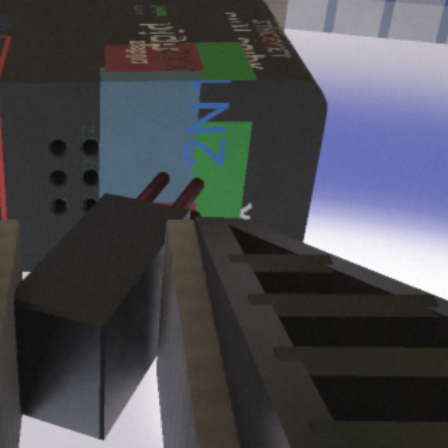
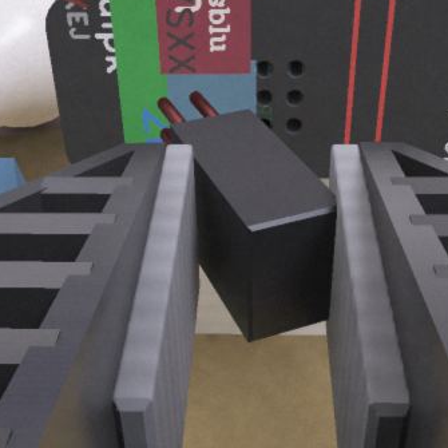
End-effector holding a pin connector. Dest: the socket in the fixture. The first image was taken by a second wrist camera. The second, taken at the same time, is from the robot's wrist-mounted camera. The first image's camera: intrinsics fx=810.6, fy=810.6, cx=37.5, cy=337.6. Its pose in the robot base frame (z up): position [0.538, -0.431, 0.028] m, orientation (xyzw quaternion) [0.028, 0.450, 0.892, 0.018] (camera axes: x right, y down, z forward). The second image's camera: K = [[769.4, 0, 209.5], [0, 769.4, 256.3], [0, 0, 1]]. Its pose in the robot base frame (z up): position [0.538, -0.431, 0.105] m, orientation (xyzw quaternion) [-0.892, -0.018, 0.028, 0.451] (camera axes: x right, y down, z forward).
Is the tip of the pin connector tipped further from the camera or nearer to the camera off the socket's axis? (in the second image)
Further
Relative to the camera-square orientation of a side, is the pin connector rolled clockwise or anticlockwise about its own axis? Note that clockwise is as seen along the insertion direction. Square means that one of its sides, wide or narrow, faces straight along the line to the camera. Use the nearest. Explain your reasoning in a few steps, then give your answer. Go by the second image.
Across its tip, its midline runs from (161, 134) to (200, 126)
Square to the camera, that would run from (164, 143) to (197, 117)
So it's rolled about 31° clockwise
So: Clockwise
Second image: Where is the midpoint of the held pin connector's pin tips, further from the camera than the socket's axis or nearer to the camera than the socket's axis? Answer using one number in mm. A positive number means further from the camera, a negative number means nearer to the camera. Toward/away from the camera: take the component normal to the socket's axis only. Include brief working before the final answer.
The second image: tip at (181, 130), socket at (279, 98)
The first image: tip at (177, 212), socket at (74, 177)
Let g be the gap along the axis, d the offset away from the second image's camera, and s the offset to the right in the second image
s ≈ -10.5 mm
In the second image it looks 2.8 mm out along the axis: 0.42 g + 0.9 d + 0.13 s = 2.8
In the first image it looks 3.0 mm out along the axis: 0.43 g - 0.9 d - 0.03 s = 3.0
Solving: g = 8.1 mm, d = 0.9 mm
So: 0.9
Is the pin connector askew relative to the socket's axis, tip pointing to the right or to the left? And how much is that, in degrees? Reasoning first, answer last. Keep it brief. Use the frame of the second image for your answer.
Tip at (181, 130)
20 mm back along its center line: (255, 225)
If it were straight, that would be at (160, 237)
The difference has a component of 92.9 px to the right
At about 11.54 px/mm, that's 92.9 / 11.54 = 8.1 mm
Its tail end leans asin(8.1 / 20) = 24° that way, so its tip points to the left
So: 24° left
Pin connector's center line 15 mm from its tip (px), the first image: (120, 287)
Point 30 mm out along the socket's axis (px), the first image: (66, 341)
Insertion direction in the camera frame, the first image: [0.06, -0.59, 0.80]
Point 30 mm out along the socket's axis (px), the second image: (284, 251)
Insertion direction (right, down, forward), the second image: [0.06, -0.59, 0.80]
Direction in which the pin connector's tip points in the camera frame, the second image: [-0.35, -0.54, 0.77]
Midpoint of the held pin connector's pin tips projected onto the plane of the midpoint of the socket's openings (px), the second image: (187, 98)
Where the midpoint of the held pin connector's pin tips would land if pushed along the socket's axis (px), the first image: (171, 177)
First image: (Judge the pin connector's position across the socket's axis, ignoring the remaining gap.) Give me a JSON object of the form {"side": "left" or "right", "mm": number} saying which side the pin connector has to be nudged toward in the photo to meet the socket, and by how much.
{"side": "left", "mm": 10.5}
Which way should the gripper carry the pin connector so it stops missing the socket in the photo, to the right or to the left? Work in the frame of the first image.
It should carry it to the left.
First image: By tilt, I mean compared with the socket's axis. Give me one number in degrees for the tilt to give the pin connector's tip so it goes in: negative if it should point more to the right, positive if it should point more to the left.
+24°
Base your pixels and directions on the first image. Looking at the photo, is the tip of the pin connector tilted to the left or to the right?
To the right.
